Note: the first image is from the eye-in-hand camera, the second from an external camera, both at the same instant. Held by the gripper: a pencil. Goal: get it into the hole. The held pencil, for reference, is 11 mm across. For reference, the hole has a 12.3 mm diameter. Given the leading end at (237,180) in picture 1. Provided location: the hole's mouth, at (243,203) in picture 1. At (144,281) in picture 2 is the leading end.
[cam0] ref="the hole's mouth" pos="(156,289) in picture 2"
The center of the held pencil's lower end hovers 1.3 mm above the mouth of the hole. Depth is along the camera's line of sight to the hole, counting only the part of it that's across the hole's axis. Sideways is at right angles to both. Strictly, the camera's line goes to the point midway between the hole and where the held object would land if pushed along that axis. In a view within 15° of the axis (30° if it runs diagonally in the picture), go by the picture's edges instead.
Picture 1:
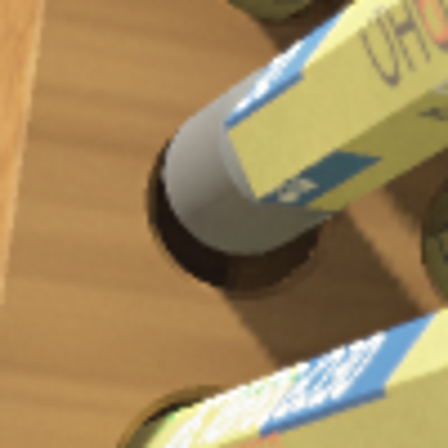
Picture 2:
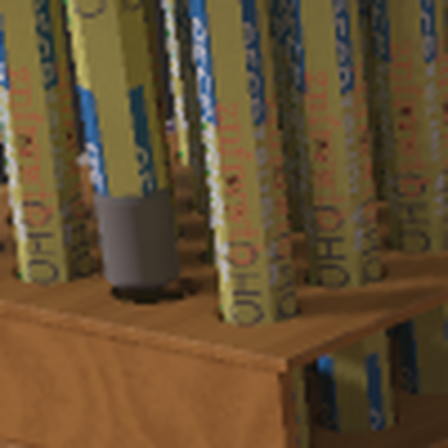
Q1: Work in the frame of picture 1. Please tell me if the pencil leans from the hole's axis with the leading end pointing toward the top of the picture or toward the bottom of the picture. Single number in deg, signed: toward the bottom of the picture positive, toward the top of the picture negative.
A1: 2

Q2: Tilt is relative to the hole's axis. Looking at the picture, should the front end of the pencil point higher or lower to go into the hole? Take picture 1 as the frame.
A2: higher

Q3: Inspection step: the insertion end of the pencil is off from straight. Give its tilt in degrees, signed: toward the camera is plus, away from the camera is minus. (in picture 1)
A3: 2°

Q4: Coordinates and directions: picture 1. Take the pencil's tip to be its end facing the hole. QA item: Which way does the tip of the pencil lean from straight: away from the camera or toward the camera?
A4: The tip leans 2° toward the camera.
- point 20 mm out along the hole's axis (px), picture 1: (334,156)
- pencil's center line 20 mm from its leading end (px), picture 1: (332,118)
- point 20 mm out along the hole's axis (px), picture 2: (141,159)
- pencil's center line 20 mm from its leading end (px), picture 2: (125,149)
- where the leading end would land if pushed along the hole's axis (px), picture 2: (145,290)
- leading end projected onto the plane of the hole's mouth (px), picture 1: (232,183)

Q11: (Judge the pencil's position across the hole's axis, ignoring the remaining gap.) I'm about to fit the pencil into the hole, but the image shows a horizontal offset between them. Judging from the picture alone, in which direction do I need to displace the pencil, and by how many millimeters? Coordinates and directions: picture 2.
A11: Right, 1.7 mm.

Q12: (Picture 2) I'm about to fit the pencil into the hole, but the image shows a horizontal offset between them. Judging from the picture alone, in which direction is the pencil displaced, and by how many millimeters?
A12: Left, 1.7 mm.
